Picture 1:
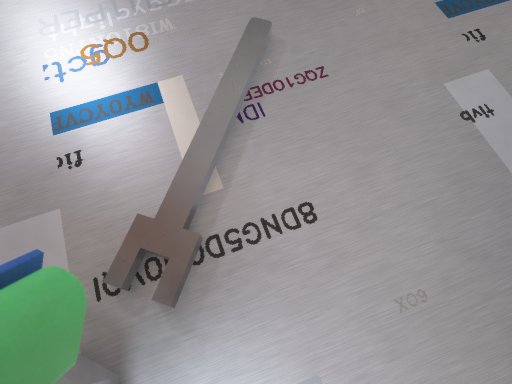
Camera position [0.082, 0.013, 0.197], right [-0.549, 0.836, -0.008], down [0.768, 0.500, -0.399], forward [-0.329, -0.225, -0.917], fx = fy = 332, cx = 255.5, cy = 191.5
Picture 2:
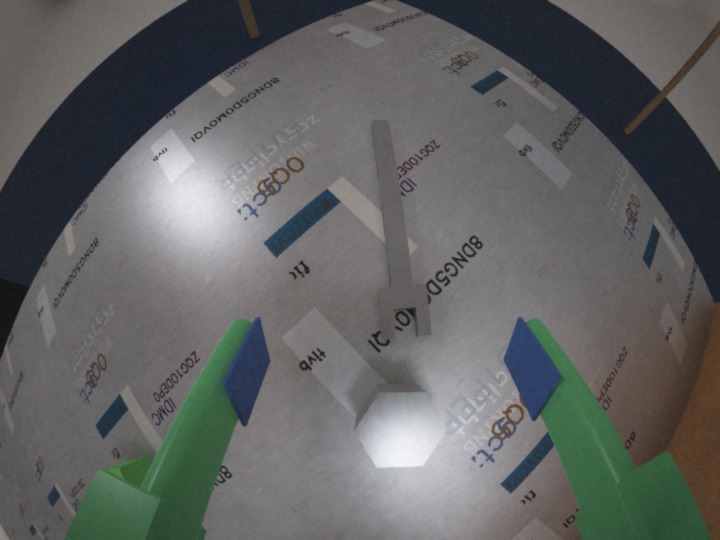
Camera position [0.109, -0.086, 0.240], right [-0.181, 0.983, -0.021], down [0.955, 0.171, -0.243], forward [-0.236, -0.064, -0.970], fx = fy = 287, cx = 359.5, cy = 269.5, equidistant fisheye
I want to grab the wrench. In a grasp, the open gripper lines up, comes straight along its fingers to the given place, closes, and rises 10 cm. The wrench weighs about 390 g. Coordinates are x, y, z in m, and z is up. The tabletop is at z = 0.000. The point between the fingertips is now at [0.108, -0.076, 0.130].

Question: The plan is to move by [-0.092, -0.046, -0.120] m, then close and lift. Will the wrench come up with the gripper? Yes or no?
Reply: No
